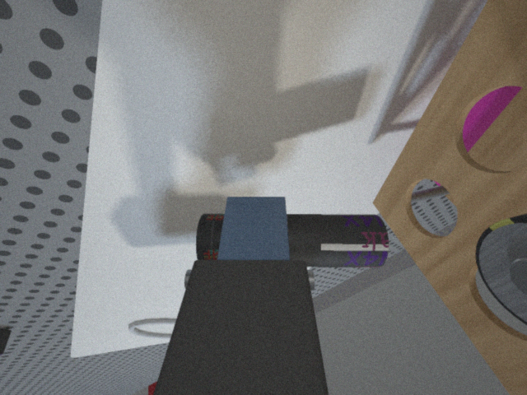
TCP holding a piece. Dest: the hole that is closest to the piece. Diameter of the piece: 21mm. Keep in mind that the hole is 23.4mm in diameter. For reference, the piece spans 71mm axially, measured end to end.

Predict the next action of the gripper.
Tilt the piece's back end 13.9 deg toward the bottom of the picture and 7.2 deg to the near side, pivoting on its tip. Move the piece 7.1 mm toward the top of the picture and 8.3 mm to the near side. Then push it straight in.
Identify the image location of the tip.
(376, 240)
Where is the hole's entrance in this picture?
(428, 208)
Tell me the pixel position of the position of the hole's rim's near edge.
(454, 200)
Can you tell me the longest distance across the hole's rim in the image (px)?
63 px
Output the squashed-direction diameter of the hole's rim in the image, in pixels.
48 px
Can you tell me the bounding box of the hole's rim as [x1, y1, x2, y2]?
[404, 179, 457, 237]
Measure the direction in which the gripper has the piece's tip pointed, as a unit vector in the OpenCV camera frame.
[1.00, 0.00, -0.01]
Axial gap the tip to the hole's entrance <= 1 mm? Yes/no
No
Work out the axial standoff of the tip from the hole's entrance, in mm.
20.4 mm
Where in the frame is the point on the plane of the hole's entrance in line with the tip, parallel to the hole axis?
(419, 229)
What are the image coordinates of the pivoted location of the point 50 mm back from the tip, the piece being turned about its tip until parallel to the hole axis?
(255, 271)
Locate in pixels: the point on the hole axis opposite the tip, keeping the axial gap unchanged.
(382, 219)
